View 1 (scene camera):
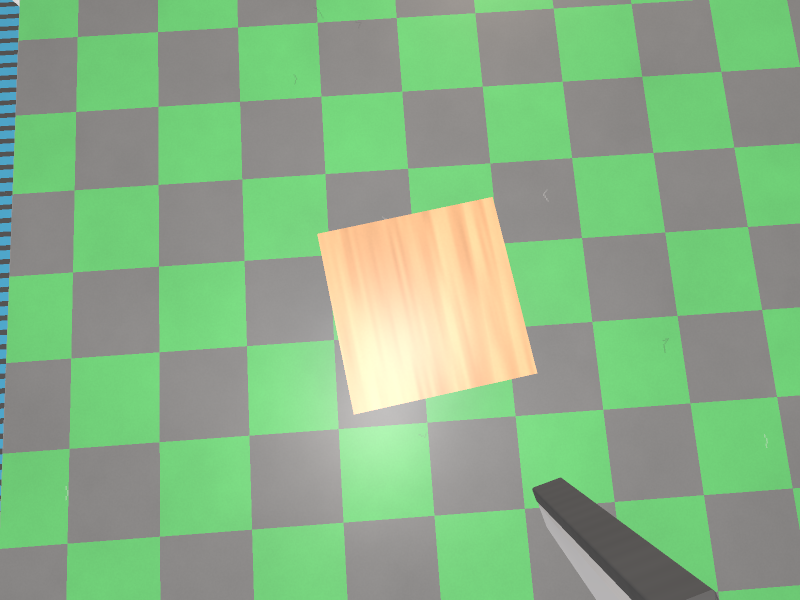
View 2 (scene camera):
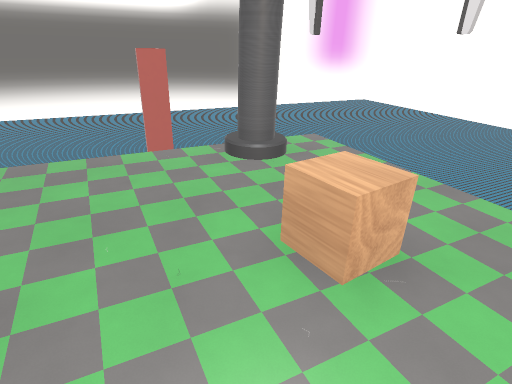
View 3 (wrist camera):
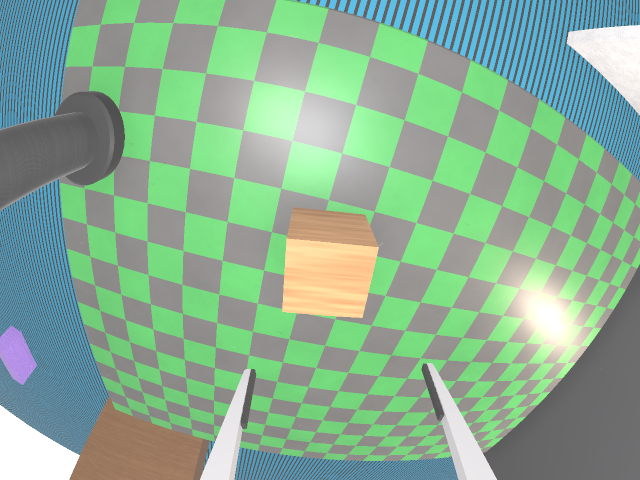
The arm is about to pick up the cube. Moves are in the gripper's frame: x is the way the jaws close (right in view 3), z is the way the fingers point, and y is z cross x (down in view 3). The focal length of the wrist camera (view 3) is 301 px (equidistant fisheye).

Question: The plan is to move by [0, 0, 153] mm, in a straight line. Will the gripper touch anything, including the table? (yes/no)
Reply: yes
